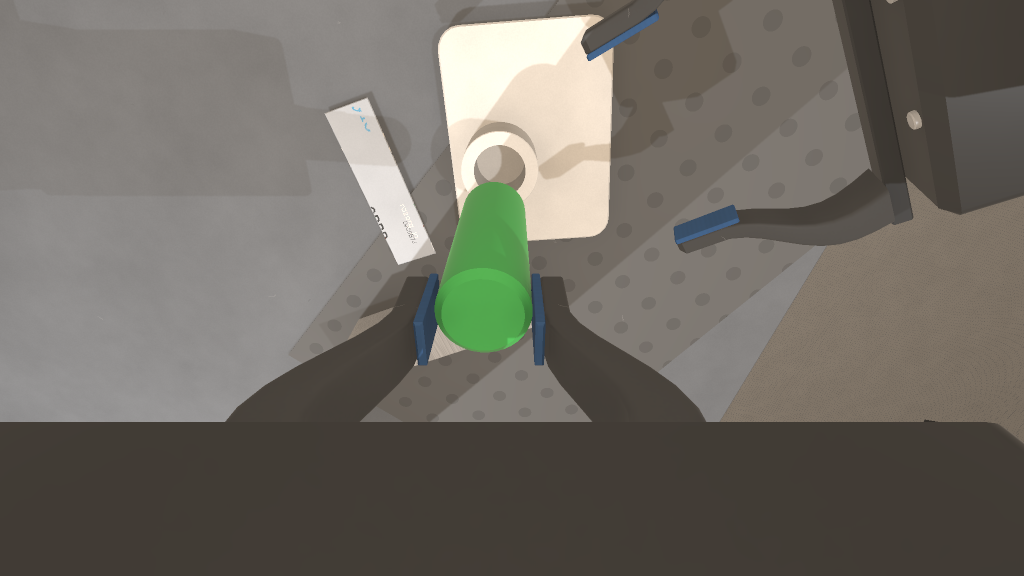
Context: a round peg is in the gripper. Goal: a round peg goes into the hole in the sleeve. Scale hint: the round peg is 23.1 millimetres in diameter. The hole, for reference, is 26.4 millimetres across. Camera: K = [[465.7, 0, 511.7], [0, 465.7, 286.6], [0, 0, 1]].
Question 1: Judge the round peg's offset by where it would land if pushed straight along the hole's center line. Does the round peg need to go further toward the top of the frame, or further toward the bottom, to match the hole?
Further toward the bottom
